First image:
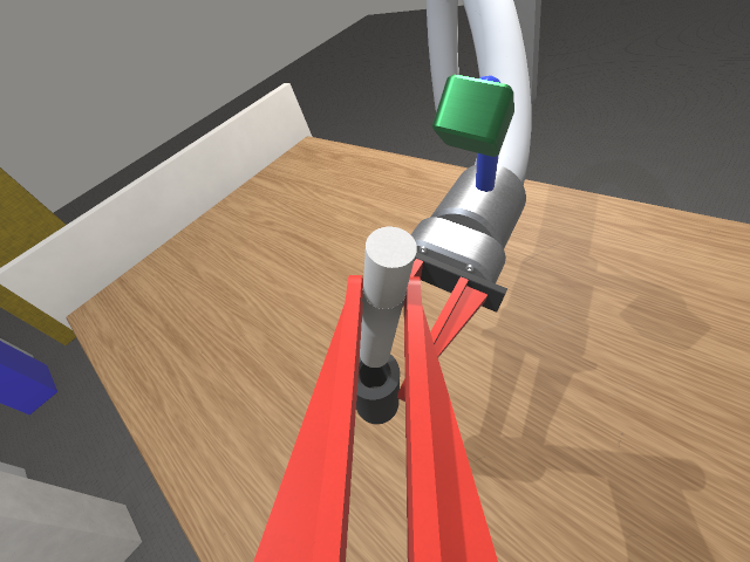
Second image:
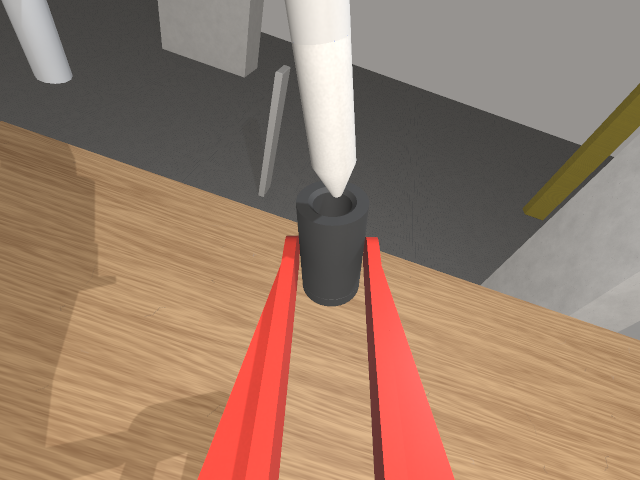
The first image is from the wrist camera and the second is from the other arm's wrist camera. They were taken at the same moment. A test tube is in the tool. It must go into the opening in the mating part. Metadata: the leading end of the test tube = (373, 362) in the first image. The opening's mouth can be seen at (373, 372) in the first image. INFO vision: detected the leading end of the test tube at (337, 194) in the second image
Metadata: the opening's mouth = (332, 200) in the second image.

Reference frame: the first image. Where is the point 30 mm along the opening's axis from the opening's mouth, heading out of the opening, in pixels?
(370, 349)

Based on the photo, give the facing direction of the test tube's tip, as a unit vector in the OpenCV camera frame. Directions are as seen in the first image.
[-0.06, 0.53, 0.85]

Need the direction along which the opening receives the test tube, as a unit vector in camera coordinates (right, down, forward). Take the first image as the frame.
[0.04, 0.57, 0.82]

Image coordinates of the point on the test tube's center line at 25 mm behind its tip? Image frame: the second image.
(330, 127)

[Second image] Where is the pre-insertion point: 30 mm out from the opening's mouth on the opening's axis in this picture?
(334, 123)

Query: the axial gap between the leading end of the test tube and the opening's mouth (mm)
5.5

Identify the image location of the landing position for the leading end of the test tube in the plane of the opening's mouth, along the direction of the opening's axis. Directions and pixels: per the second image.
(336, 206)

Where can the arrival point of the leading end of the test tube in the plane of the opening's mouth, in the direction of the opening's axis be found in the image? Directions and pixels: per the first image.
(373, 366)

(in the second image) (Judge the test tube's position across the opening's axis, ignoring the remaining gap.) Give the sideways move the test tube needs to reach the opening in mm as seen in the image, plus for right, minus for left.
-1.6 mm

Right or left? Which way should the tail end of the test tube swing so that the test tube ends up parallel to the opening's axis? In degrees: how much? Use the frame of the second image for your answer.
6 deg right

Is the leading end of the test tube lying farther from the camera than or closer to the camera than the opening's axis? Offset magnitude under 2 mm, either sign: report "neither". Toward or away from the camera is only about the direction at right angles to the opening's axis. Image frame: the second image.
closer

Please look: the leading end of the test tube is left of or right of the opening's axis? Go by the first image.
right

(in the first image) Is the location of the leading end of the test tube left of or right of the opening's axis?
right

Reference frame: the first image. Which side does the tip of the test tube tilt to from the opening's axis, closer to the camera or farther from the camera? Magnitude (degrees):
3 deg farther

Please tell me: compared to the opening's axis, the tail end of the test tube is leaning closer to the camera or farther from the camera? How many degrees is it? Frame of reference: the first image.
3 deg closer
